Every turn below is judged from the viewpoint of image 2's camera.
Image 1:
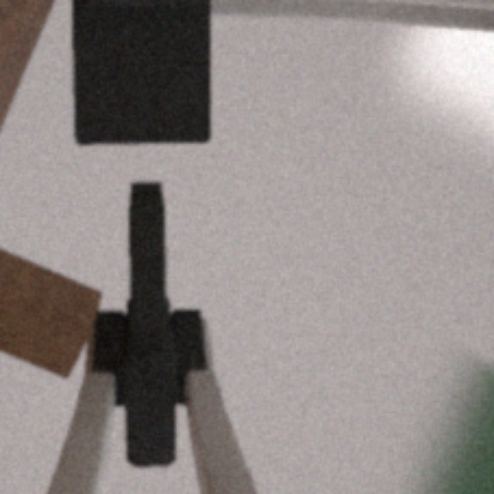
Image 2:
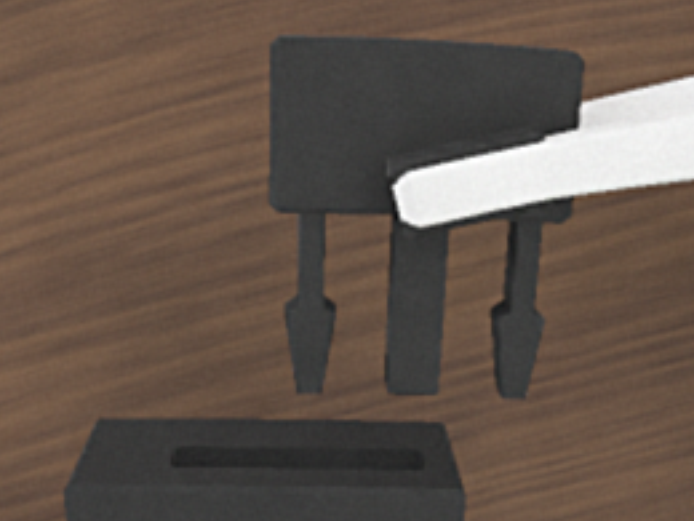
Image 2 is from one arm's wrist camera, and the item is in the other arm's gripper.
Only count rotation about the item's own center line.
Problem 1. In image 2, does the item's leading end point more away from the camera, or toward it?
away
